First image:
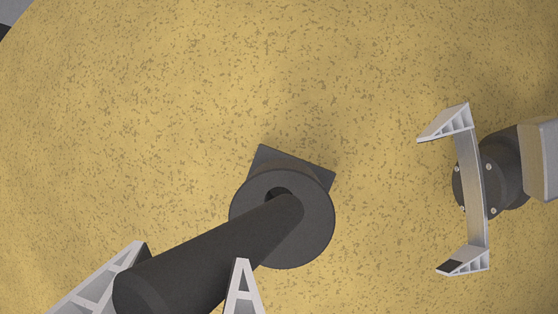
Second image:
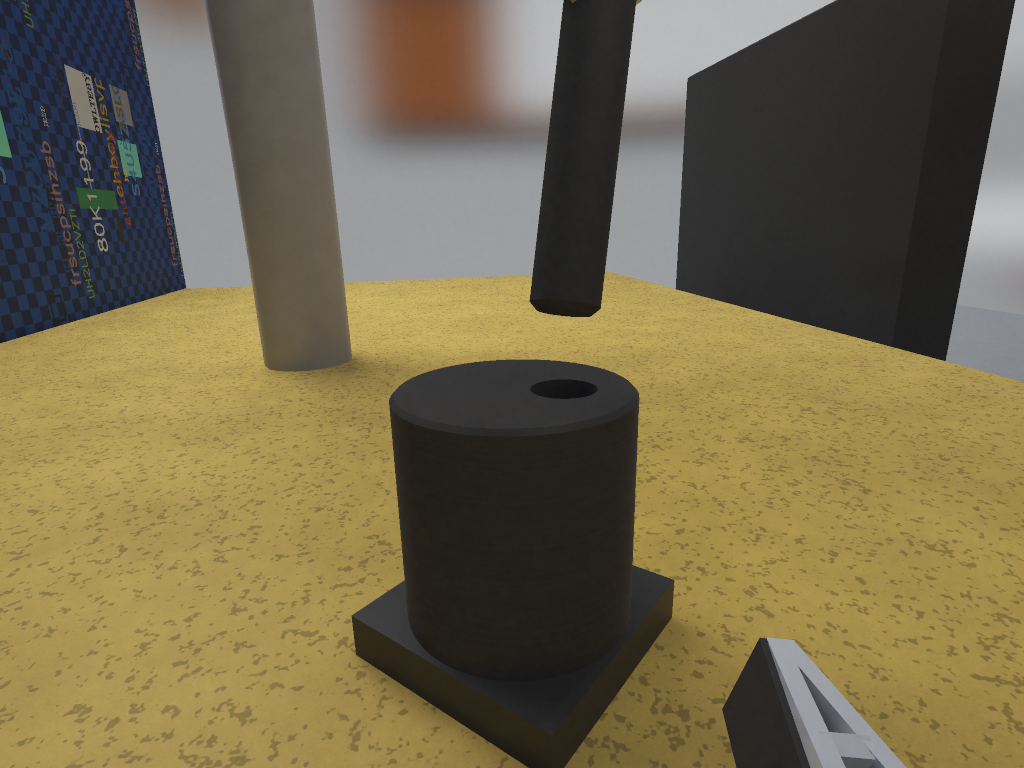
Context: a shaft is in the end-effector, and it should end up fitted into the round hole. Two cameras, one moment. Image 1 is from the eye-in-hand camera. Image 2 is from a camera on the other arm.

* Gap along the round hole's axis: 21.5 mm
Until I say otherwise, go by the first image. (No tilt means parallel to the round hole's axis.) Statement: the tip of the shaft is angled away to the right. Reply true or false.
true
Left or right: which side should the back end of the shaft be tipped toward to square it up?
Right
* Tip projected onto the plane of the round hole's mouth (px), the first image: [288, 199]
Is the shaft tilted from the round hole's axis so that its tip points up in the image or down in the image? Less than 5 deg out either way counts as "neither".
neither
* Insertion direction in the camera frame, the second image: [0.02, 0.96, 0.28]
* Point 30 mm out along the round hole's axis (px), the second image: [563, 276]
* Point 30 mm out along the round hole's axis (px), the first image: [277, 216]
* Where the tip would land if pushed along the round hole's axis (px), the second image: [563, 394]
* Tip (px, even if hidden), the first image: [288, 209]
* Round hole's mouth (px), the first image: [279, 201]
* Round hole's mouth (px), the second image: [563, 388]
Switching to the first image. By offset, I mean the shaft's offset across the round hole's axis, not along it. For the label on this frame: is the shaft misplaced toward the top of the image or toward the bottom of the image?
Top
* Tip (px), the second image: [563, 313]
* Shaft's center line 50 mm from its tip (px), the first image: [247, 239]
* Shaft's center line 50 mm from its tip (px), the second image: [586, 113]
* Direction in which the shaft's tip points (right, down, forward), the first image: [0.31, -0.05, 0.95]
